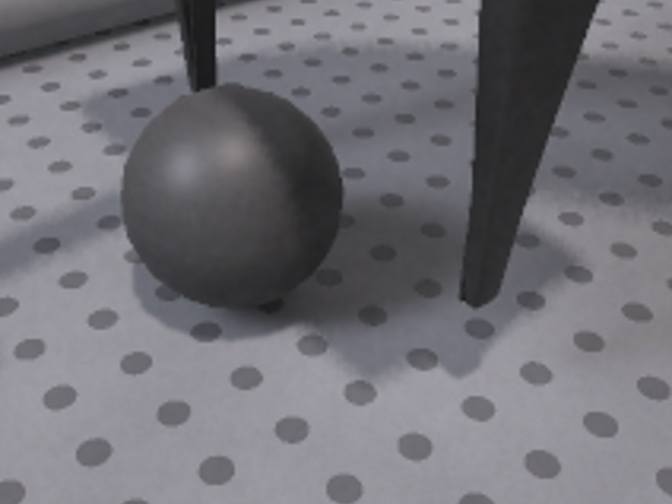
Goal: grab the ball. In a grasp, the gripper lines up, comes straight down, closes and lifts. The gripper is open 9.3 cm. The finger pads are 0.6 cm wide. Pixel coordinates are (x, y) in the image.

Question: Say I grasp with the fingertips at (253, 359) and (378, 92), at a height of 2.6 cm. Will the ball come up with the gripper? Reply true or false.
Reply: false
